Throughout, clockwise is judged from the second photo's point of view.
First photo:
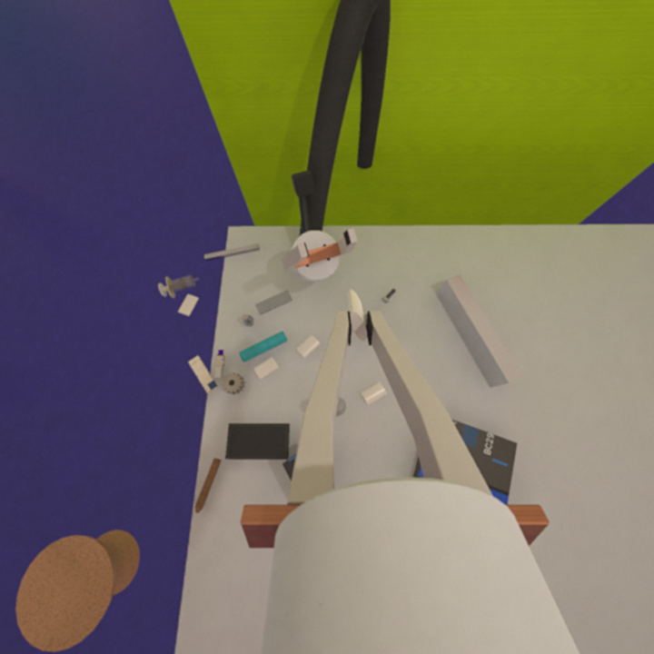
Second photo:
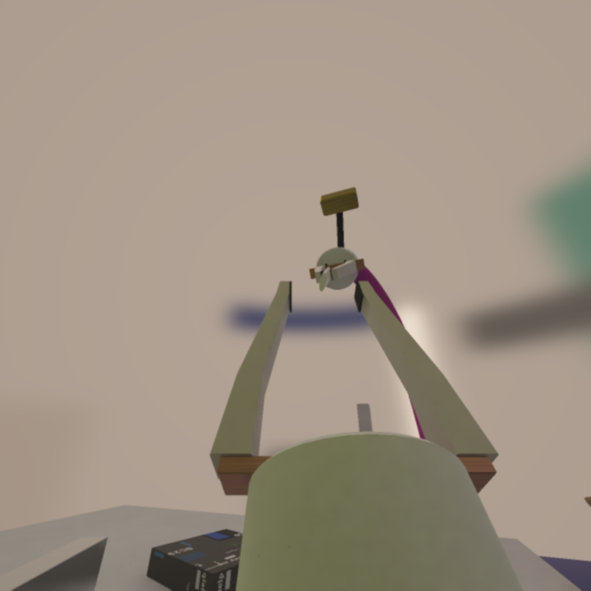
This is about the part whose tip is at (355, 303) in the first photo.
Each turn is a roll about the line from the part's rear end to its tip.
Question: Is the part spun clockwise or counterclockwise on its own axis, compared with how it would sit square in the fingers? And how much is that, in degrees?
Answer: 22° clockwise
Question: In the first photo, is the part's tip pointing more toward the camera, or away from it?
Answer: Away
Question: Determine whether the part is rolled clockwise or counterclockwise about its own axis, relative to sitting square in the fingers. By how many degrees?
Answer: 22° clockwise
